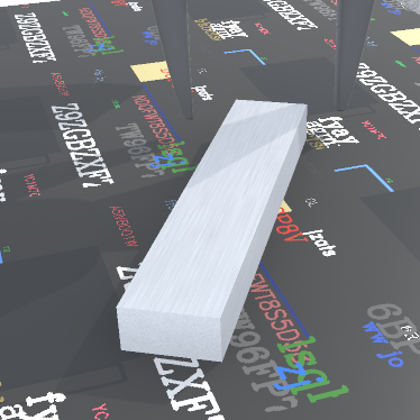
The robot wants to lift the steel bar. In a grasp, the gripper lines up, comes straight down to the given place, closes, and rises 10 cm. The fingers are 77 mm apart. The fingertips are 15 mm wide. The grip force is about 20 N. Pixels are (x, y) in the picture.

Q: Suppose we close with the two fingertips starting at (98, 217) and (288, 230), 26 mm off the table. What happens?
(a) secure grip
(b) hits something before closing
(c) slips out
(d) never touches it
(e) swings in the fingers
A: d
